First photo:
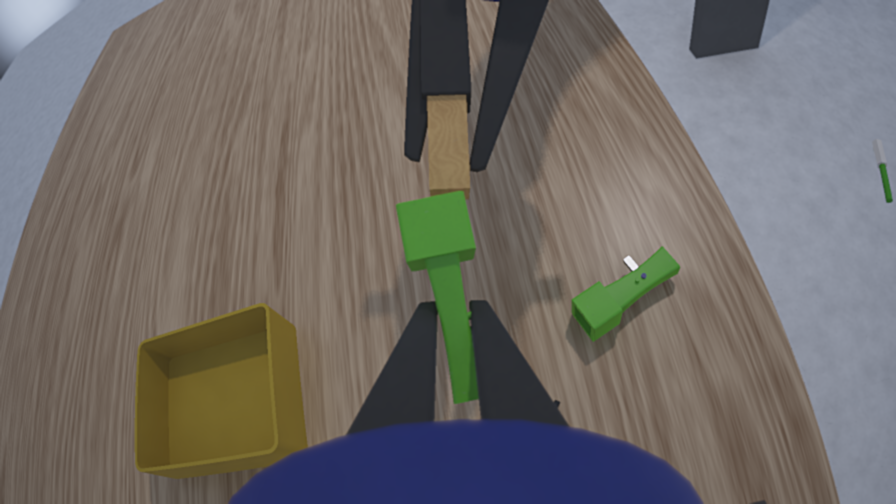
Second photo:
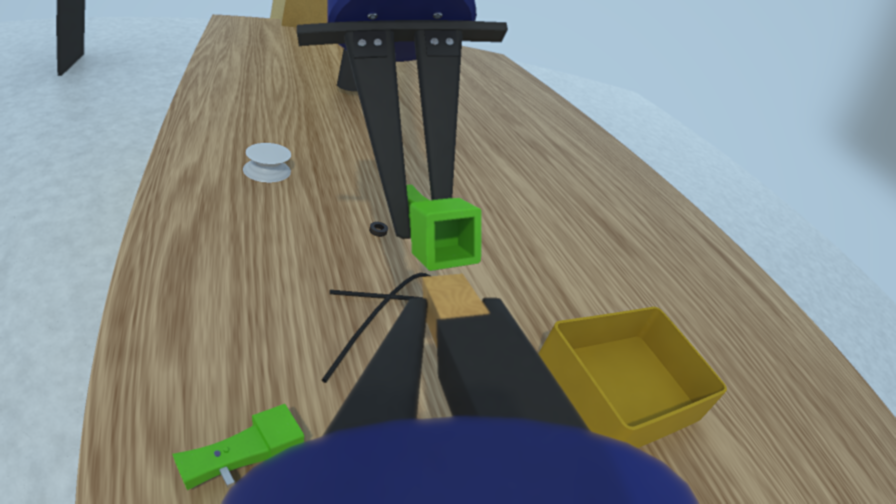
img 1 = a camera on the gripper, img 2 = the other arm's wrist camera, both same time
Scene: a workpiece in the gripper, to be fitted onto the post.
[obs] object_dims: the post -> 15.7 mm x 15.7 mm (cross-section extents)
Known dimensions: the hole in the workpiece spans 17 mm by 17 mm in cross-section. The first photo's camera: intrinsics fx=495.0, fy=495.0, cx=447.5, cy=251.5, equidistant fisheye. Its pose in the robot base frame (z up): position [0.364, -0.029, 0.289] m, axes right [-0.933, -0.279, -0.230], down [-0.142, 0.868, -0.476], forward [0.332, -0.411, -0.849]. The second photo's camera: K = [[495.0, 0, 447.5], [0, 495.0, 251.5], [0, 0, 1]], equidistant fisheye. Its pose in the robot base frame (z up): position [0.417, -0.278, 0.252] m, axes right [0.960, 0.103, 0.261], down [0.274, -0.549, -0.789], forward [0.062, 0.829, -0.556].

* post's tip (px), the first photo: [449, 194]
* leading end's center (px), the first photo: [430, 206]
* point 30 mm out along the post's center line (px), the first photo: [452, 269]
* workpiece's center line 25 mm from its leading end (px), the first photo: [444, 274]
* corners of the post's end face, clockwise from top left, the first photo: [429, 189], [470, 188], [469, 199], [431, 200]
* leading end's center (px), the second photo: [454, 239]
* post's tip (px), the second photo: [443, 294]
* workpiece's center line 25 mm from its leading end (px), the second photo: [432, 223]
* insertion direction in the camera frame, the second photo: [0.21, 0.31, -0.93]
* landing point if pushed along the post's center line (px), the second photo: [460, 247]
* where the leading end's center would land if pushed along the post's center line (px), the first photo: [430, 180]
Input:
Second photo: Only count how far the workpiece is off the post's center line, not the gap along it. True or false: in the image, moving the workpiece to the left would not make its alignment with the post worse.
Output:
True
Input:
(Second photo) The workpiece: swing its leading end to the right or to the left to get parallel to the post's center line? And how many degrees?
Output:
10° left
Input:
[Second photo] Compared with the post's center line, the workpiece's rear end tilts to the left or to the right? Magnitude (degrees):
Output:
10° left
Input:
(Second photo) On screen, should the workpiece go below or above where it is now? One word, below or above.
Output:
below
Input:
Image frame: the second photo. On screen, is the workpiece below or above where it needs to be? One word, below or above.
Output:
above
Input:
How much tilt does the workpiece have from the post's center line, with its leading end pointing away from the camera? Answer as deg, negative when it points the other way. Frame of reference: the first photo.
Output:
+1
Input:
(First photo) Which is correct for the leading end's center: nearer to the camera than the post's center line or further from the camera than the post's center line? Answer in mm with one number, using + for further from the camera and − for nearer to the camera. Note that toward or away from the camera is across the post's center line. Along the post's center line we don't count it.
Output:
-18.4
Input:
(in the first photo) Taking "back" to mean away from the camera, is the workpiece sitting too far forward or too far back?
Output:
too far forward
